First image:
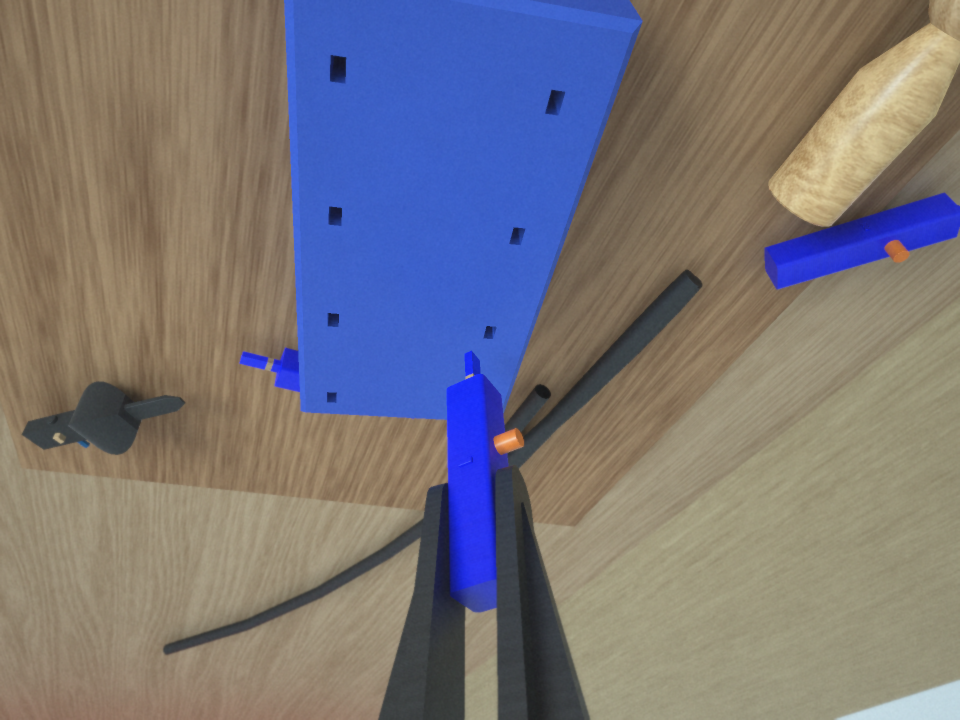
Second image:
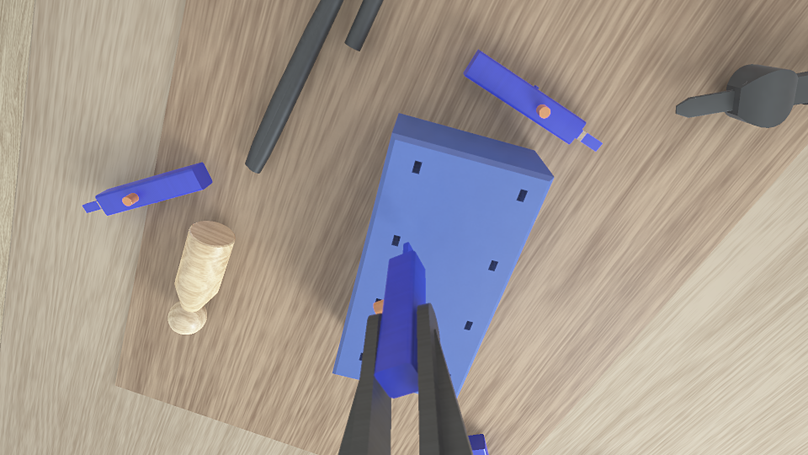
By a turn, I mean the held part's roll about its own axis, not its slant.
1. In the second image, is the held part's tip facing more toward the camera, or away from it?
Away

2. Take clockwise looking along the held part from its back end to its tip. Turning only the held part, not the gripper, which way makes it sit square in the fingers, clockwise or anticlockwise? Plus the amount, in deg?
Clockwise, 9.3°

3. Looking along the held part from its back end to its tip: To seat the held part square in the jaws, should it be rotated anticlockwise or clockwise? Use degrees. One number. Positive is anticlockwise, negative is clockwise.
-9.3
